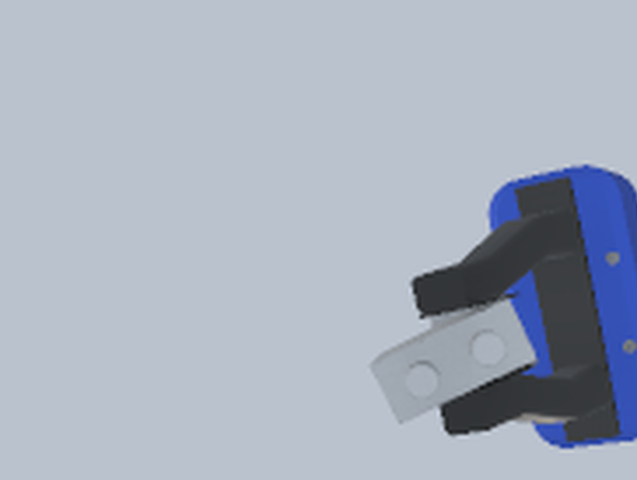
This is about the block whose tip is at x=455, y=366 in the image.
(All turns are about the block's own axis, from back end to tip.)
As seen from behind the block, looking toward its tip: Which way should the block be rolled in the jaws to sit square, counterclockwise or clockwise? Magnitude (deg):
Counterclockwise, 13°
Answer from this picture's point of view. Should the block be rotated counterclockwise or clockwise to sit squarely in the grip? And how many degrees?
Clockwise, 13°
